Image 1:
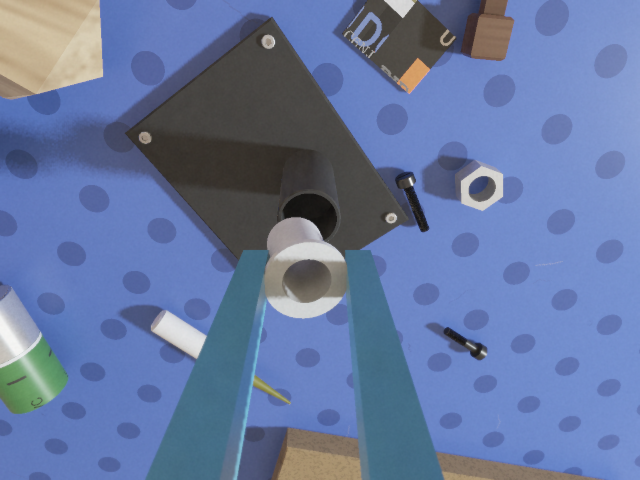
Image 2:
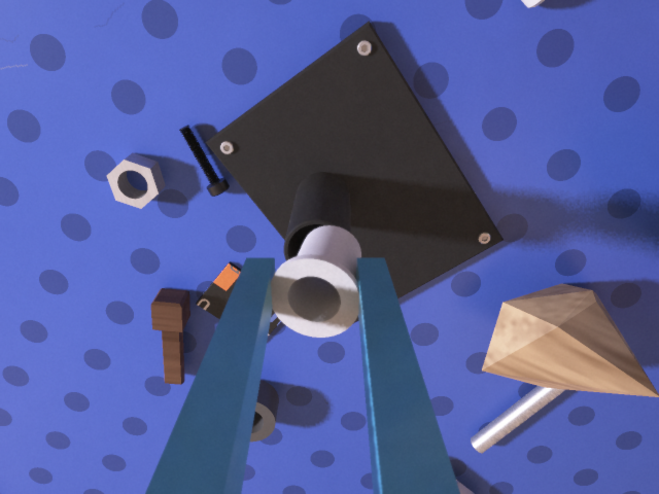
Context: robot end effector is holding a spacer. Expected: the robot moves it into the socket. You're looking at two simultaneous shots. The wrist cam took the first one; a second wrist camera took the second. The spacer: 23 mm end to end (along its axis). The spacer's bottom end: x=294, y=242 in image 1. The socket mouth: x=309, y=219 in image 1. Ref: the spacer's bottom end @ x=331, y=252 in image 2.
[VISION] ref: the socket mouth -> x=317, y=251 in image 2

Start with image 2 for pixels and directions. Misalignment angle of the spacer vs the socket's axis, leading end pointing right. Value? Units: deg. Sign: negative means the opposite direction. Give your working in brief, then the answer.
Leading end at x=331, y=252
20 mm back along its center line: x=316, y=292
If it were straight, that would be at x=329, y=291
The difference has a component of 12.8 px left
At about 4.24 px/mm, that's 12.8 / 4.24 = 3.0 mm
Its back end leans asin(3.0 / 20) = 9° that way, so its leading end points right
Final answer: +9
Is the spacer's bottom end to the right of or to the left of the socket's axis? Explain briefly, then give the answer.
Leading end at x=331, y=252, socket at x=317, y=251
Gap along the axis ≈ 8.0 mm
Pushed straight in, it lands at x=332, y=239
Its miss has a component of 14.2 px right
Scale that way ≈ 3.52 px/mm
Offset = 14.2 / 3.52 = 4.0 mm
Final answer: right
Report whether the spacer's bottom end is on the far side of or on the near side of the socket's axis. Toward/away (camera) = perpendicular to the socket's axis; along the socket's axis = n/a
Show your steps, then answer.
Image 2: leading end at x=331, y=252, socket at x=317, y=251
Image 1: leading end at x=294, y=242, socket at x=309, y=219
Let g be the gap along the axis, d the offset away from image 2's camera, and s the offset to the right in image 2
s ≈ 4.0 mm
In image 2 it looks -0.1 mm out along the axis: 0.45 g + 0.89 d - 0.03 s = -0.1
In image 1 it looks 6.7 mm out along the axis: 0.41 g - 0.91 d - 0.08 s = 6.7
Solving: g = 8.1 mm, d = -4.1 mm
Final answer: near side
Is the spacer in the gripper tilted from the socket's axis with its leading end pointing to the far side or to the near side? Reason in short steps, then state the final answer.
If it were straight, the spacer would be seen about 27° from end-on
It's seen about 30° from end-on
Its back end leans 30 - 27 = 3° to the far side, so its leading end points to the near side
Final answer: near side
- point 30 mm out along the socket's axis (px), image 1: x=310, y=268
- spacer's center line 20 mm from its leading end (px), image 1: x=304, y=275
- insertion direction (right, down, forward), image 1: [-0.03, -0.44, 0.90]
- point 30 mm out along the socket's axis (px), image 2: x=311, y=308
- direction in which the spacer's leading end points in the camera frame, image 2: [0.18, -0.46, 0.87]
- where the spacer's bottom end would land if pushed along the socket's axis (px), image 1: x=294, y=231
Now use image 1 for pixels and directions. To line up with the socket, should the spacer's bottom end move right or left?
right
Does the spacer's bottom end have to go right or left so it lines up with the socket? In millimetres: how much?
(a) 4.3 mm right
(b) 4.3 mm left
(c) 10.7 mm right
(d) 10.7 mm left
a
